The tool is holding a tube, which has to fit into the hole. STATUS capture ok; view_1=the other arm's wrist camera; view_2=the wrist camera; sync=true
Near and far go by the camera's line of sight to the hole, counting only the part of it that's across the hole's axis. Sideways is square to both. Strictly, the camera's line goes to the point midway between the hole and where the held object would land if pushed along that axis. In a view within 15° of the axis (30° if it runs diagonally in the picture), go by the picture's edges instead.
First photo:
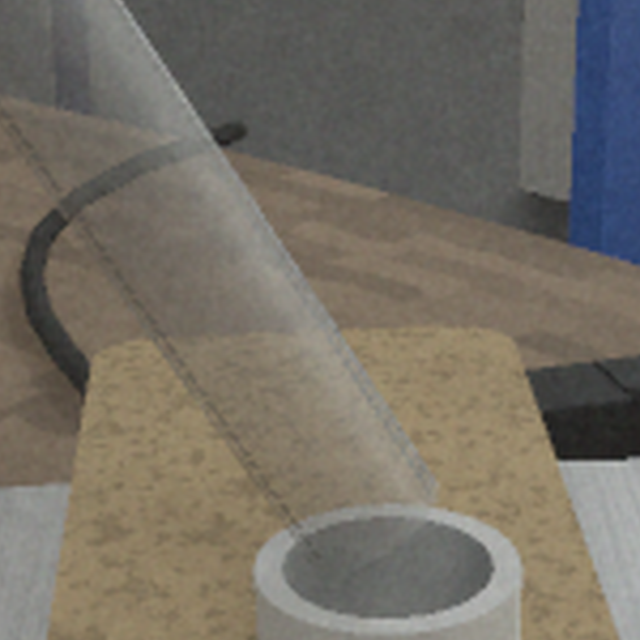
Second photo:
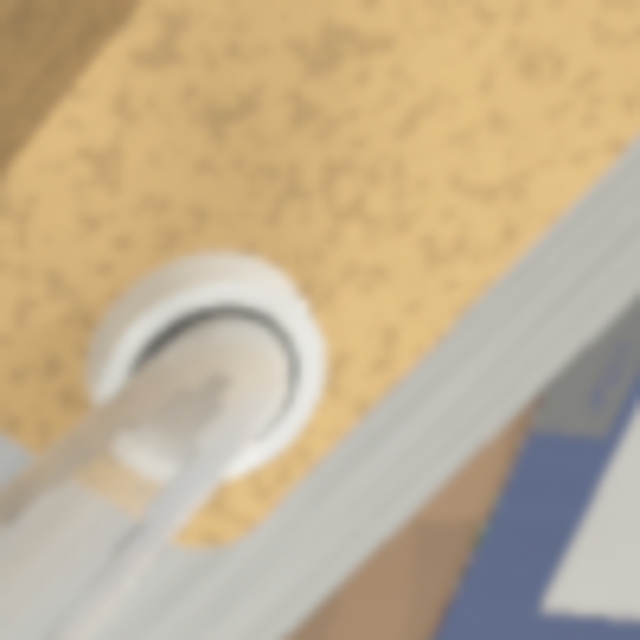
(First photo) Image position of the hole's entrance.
(388, 565)
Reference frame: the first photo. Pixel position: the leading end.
(372, 520)
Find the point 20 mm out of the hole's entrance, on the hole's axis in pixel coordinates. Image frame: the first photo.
(386, 305)
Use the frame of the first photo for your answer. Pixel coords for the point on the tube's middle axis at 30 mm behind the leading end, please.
(145, 187)
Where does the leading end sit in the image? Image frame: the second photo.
(223, 380)
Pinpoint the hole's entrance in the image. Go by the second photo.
(210, 386)
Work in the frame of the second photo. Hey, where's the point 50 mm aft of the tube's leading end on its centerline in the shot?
(82, 521)
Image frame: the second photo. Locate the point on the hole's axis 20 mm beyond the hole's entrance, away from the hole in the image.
(264, 501)
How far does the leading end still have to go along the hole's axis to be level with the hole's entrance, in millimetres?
2.8 mm
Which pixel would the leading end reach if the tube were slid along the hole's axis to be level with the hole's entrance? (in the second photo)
(216, 365)
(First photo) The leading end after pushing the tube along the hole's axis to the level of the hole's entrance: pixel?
(373, 554)
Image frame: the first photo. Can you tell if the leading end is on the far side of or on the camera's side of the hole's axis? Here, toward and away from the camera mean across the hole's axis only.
Far side
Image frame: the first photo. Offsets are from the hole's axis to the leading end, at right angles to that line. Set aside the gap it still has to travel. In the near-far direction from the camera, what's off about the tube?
It's too far from the camera.
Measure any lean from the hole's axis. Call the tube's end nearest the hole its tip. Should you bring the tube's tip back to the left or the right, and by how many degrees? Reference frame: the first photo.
The left, 29°
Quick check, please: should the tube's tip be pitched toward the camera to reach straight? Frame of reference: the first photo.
Yes
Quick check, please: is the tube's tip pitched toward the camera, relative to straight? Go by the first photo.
No
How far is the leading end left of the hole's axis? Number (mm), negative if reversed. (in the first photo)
1.1
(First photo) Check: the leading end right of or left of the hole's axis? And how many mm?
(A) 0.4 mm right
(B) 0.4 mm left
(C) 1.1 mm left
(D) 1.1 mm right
C
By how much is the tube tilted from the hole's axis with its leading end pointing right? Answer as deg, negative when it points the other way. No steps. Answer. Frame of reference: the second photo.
14
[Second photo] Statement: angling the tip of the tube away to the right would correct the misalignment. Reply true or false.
false
